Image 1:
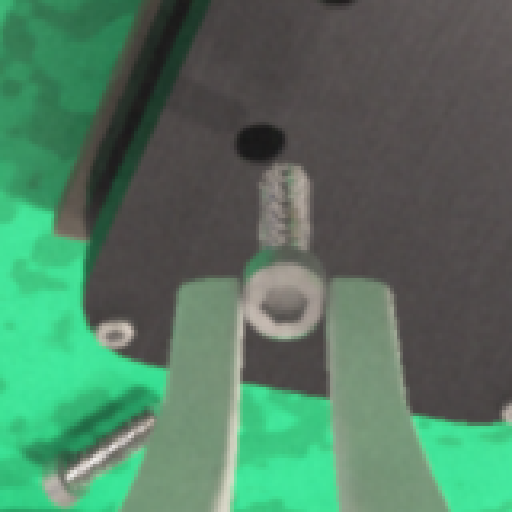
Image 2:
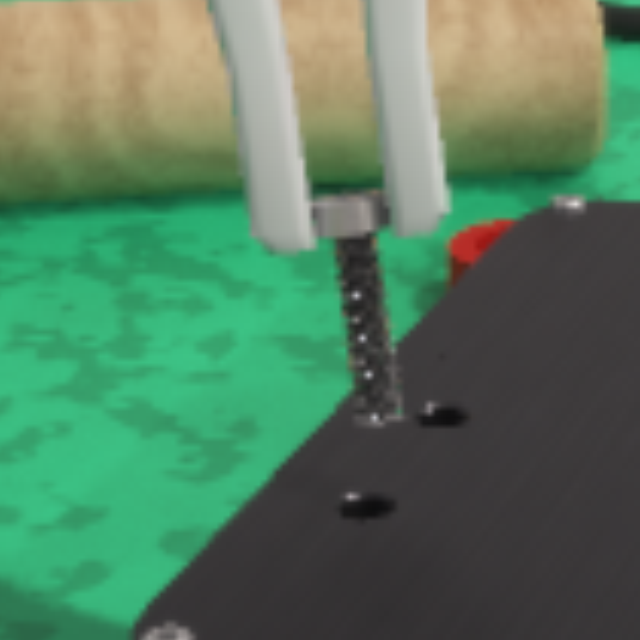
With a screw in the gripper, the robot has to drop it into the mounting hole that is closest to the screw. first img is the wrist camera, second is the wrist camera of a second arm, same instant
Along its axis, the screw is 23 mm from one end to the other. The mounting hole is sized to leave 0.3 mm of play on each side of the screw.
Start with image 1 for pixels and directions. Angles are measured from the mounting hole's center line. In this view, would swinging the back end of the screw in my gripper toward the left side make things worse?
Yes

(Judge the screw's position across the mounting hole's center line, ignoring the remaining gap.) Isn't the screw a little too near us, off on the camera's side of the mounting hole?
Yes

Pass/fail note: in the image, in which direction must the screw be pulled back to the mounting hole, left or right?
Left

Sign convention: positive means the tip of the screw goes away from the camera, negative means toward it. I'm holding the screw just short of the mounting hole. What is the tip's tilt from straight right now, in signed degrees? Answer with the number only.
16

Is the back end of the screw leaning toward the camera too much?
Yes

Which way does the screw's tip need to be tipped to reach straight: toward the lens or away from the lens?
Toward the lens, by 16°.
